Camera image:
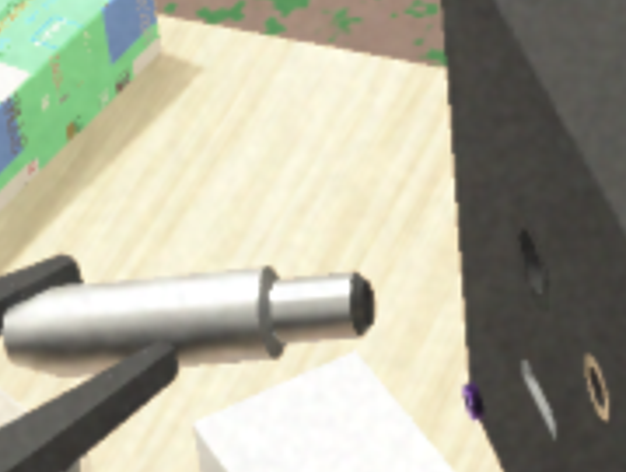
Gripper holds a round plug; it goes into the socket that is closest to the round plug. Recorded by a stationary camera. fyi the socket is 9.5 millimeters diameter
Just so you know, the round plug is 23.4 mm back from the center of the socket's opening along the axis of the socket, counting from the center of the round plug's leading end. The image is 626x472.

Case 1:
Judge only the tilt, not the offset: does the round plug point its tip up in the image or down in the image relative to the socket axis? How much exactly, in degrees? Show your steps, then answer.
Tip at (368, 303)
50 mm back along its center line: (32, 335)
If it were straight, that would be at (12, 397)
The difference has a component of 56.7 px up in the image
At about 7.25 px/mm, that's 56.7 / 7.25 = 7.8 mm
Its back end leans asin(7.8 / 50) = 9° that way, so its tip points down in the image
So: down, 9°
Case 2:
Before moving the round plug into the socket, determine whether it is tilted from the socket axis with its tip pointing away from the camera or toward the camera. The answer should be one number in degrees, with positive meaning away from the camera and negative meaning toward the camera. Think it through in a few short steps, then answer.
If it were straight, the round plug would be seen about 81° from end-on
It's seen about 107° from end-on
Its back end leans 107 - 81 = 26° away from the camera, so its tip points toward the camera
So: -26
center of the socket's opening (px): (531, 261)
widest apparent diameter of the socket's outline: 68 px
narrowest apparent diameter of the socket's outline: 15 px
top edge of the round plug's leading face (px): (366, 280)
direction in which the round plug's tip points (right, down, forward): [0.96, -0.10, -0.25]
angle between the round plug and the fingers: 45°
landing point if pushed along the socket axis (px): (529, 261)
